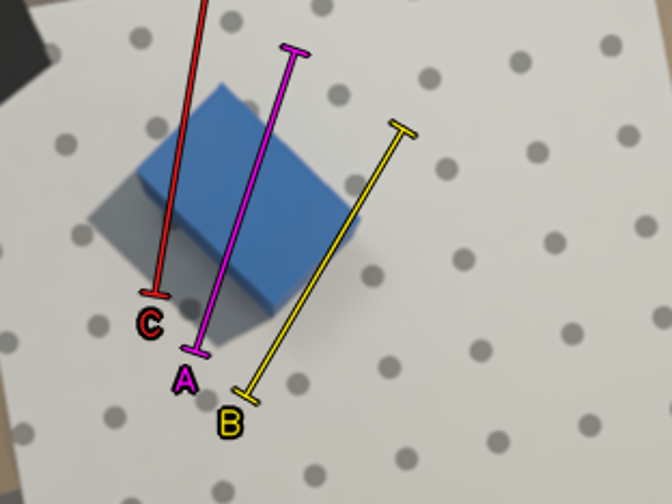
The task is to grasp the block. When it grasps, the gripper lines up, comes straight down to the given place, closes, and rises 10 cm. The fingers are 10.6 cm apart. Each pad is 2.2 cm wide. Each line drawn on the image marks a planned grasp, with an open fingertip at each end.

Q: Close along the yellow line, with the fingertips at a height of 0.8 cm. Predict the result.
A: It's held firmly, and lifts cleanly.
